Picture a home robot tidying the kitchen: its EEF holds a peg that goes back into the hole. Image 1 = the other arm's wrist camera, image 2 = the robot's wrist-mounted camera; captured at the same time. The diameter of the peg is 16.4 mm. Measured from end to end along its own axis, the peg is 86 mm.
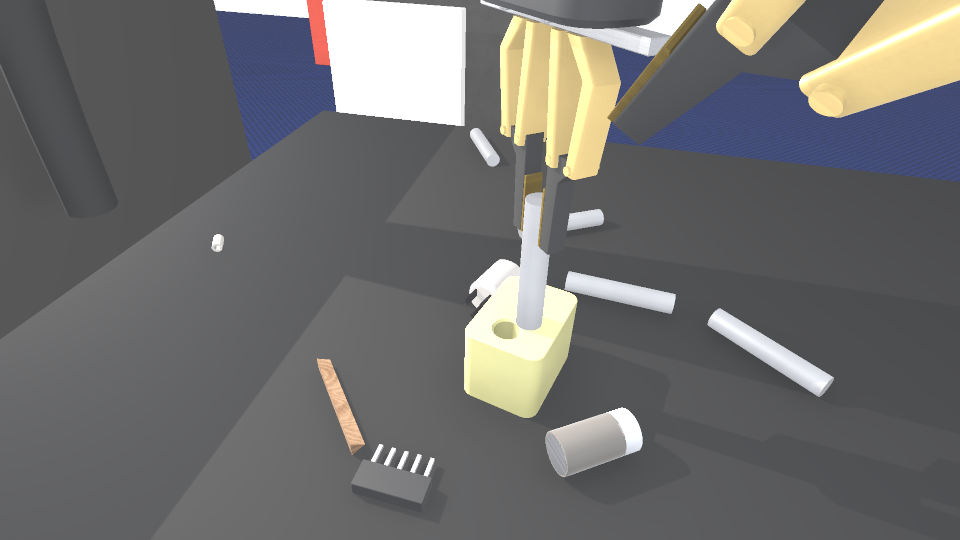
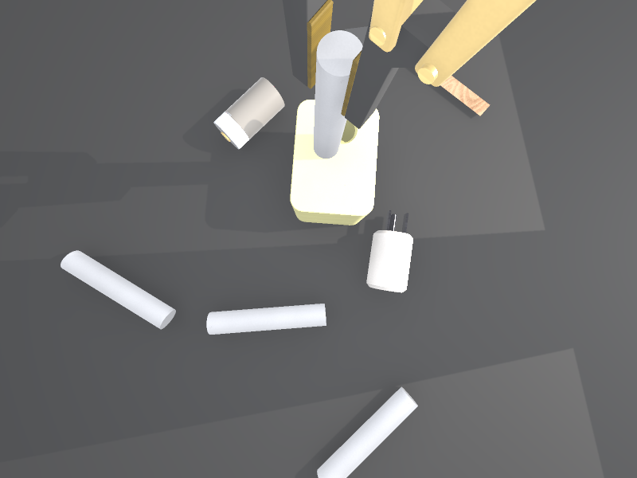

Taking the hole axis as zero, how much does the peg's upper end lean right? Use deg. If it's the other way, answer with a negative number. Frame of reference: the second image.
+1
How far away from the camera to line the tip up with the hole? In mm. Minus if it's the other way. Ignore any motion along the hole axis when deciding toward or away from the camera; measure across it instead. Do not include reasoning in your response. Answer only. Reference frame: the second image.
+12.8
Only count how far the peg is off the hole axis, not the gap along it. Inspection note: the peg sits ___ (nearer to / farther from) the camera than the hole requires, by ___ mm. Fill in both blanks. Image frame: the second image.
Nearer to, 12.8 mm
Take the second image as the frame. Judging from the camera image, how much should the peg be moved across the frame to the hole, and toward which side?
8.4 mm toward the right
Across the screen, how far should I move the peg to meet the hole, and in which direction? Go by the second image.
8.4 mm to the right
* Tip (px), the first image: [528, 322]
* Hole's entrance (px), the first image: [507, 328]
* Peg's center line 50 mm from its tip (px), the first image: [535, 255]
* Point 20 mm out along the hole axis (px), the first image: [509, 303]
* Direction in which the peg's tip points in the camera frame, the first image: [-0.02, 0.82, 0.57]
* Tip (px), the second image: [326, 146]
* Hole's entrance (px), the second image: [342, 129]
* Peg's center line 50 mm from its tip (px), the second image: [332, 106]
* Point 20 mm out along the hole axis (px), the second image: [345, 113]
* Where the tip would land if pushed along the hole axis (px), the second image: [326, 146]
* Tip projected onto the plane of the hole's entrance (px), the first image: [528, 322]
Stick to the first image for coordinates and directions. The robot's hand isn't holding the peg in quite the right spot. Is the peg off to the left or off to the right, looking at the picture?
It's off to the right.
